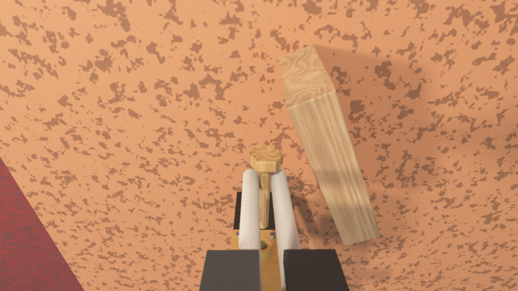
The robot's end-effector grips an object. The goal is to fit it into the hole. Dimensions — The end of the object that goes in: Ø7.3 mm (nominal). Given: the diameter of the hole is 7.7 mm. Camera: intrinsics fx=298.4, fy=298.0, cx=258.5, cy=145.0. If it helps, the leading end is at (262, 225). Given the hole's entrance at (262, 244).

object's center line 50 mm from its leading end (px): (265, 166)
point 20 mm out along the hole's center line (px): (262, 225)
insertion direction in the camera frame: [0.00, 0.83, 0.56]
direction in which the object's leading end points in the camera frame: [-0.02, 0.84, 0.54]
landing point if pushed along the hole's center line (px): (262, 242)
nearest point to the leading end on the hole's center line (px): (262, 228)
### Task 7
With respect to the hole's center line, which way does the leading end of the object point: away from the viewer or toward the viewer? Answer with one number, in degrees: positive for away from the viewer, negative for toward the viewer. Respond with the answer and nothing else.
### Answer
-1
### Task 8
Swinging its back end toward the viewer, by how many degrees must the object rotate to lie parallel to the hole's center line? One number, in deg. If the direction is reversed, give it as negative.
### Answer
1
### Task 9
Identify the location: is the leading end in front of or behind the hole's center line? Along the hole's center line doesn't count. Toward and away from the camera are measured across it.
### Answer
behind
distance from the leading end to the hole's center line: 0.23 cm
